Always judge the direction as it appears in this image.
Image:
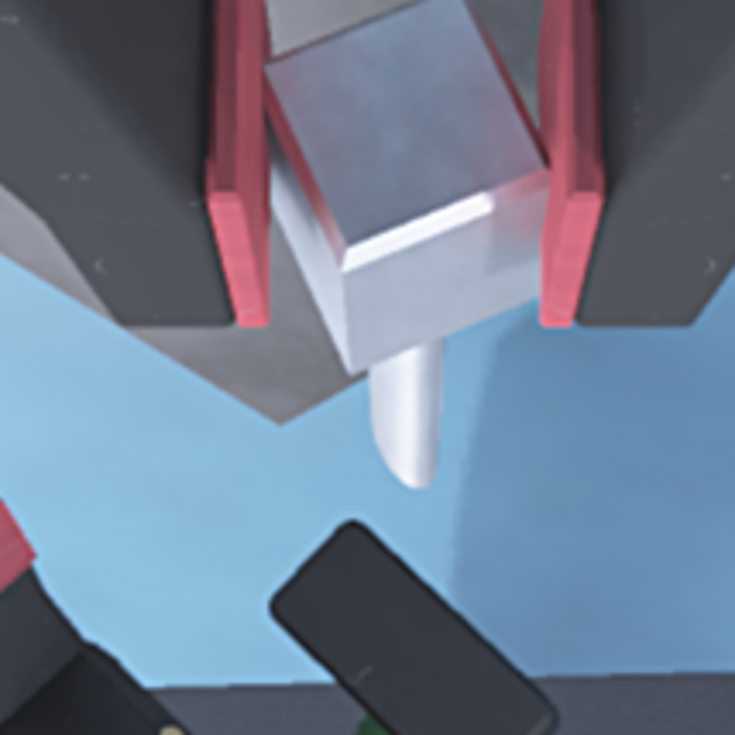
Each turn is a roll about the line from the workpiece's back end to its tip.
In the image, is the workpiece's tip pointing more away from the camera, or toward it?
Away
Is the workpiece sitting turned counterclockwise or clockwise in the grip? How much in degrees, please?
23.9 degrees counterclockwise
